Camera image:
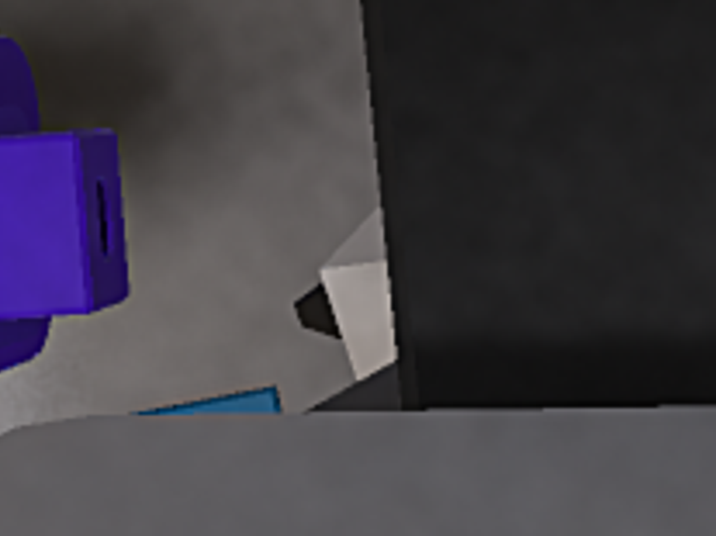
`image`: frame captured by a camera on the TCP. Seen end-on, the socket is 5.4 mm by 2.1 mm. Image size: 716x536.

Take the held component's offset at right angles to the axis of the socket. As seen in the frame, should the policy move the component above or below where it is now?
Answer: Above
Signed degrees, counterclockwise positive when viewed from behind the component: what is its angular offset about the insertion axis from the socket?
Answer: +19
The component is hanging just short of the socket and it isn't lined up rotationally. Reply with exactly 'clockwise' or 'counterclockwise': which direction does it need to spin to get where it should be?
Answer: clockwise
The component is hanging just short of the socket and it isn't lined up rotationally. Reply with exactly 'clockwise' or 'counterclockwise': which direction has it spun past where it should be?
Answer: counterclockwise
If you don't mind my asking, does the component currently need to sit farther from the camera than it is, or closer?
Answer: closer
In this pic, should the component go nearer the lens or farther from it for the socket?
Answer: Nearer
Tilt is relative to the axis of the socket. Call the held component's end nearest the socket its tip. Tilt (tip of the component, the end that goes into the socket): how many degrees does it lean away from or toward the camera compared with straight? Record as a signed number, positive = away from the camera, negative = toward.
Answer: 16°
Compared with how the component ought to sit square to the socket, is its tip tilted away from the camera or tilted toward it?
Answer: Away from the camera
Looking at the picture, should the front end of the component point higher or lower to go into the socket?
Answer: higher
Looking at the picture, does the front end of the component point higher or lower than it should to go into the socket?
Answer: lower
